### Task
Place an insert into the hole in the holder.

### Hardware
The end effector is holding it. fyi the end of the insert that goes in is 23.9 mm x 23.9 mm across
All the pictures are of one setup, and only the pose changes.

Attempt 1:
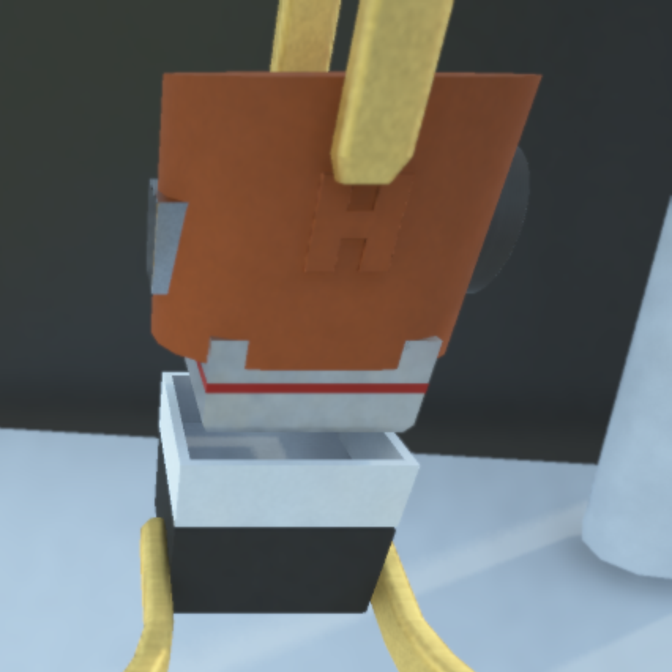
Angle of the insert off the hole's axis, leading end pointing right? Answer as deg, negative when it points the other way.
0

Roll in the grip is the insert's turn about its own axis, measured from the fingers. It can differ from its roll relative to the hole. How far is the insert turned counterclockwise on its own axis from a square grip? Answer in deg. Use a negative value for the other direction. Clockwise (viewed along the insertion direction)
0
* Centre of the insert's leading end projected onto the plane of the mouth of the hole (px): (278, 412)

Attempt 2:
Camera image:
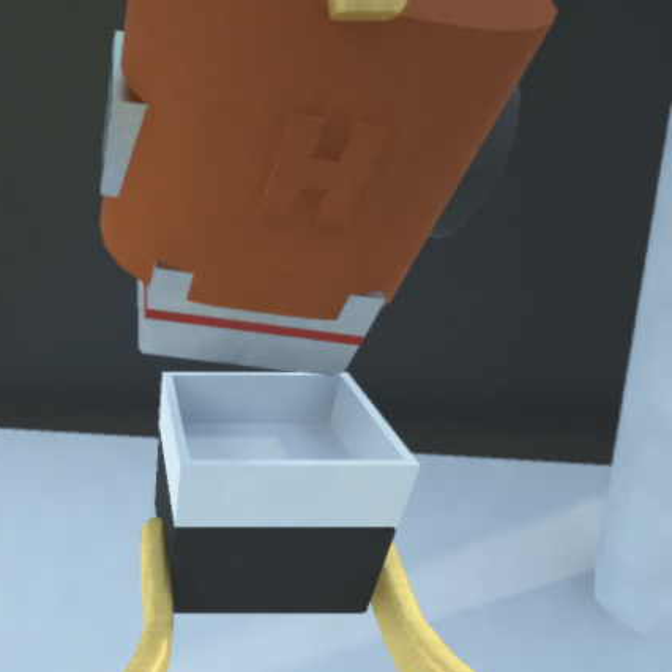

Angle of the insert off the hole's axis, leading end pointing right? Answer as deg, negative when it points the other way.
-12
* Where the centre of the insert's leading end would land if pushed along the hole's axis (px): (218, 399)

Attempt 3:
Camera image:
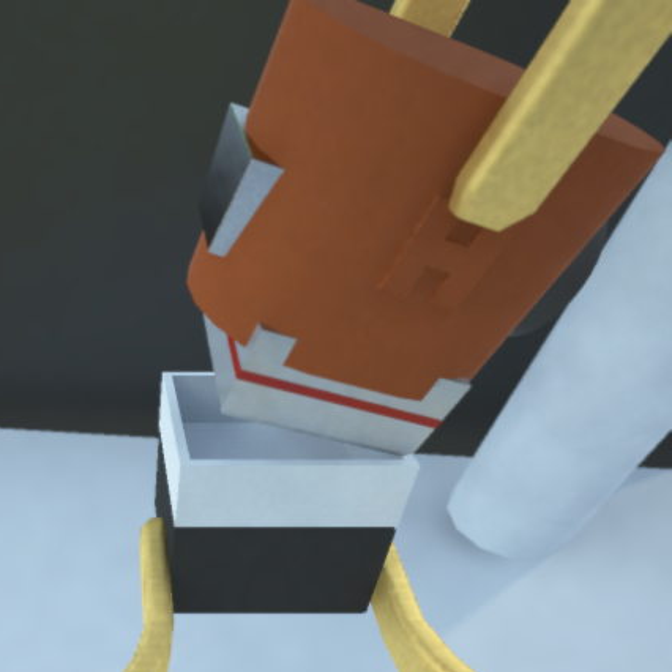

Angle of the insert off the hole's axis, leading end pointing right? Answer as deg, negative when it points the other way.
-18

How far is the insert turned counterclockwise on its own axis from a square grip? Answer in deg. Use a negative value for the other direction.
0
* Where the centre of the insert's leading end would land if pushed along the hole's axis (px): (287, 417)
